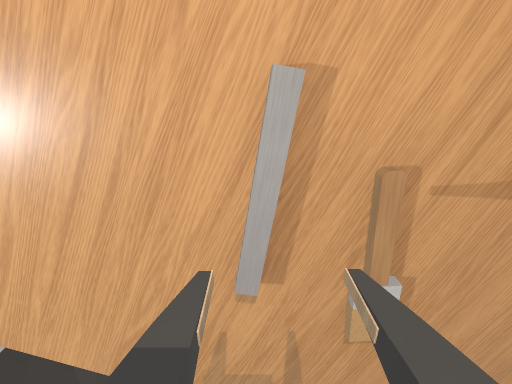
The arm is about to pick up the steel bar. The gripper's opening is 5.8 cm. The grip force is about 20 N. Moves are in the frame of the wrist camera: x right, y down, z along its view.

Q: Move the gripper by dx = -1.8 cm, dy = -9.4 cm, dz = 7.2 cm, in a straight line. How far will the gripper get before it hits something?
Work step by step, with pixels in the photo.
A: Path of the gripper's tip: [278, 274] to [244, 114]
Height above the table: 10.1 cm to 0.0 cm
After 10.0 cm, a finger hits the steel bar at [291, 135].
Answer: About 10.0 cm

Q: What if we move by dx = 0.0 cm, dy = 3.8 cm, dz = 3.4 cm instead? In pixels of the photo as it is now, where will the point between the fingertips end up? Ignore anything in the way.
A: [273, 321]

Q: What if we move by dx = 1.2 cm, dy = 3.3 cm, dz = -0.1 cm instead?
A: [305, 350]

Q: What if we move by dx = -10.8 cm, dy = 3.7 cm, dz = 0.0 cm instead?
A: [35, 357]

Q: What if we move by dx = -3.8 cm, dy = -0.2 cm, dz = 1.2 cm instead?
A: [200, 262]

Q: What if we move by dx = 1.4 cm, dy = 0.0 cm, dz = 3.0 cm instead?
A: [297, 257]

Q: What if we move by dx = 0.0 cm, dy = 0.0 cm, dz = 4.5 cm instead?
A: [272, 250]
